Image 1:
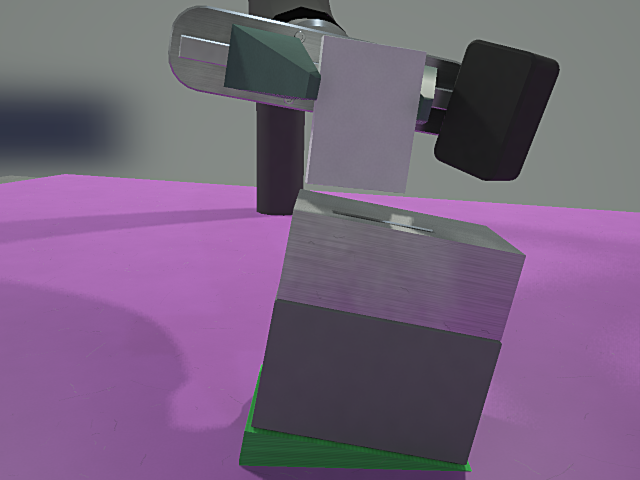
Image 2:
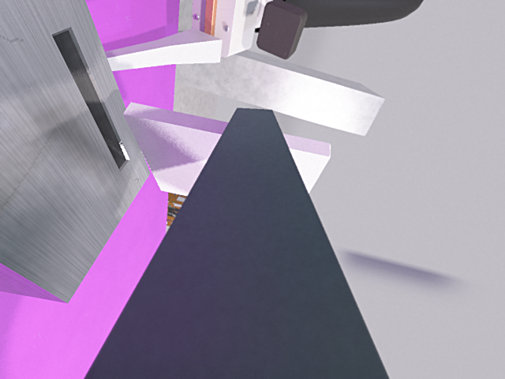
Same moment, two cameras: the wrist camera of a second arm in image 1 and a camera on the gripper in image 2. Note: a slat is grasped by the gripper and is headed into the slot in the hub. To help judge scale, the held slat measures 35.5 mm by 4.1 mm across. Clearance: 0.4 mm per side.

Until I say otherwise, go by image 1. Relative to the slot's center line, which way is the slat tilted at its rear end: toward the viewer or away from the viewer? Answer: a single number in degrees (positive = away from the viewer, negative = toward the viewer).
0.9
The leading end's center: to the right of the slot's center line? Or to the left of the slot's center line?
left
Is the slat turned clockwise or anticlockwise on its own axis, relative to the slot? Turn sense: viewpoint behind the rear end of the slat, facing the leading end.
anticlockwise
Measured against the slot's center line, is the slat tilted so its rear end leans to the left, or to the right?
left
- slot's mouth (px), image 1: (383, 221)
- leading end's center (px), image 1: (355, 187)
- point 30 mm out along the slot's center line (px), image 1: (402, 137)
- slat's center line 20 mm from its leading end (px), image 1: (363, 130)
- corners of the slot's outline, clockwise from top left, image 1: (333, 210), (431, 230), (434, 232), (333, 213)
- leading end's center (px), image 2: (148, 155)
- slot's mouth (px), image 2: (100, 113)
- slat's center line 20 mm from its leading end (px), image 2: (213, 168)
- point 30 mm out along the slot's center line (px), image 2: (211, 127)
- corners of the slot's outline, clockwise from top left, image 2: (54, 37), (70, 30), (128, 159), (120, 169)
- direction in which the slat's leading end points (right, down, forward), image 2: [-0.98, -0.21, 0.02]
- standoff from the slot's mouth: 9.8 mm
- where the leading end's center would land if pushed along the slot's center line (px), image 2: (117, 150)
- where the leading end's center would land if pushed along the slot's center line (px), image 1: (349, 214)
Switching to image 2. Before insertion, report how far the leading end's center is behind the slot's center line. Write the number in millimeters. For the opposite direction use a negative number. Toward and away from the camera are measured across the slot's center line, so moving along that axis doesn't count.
7.5
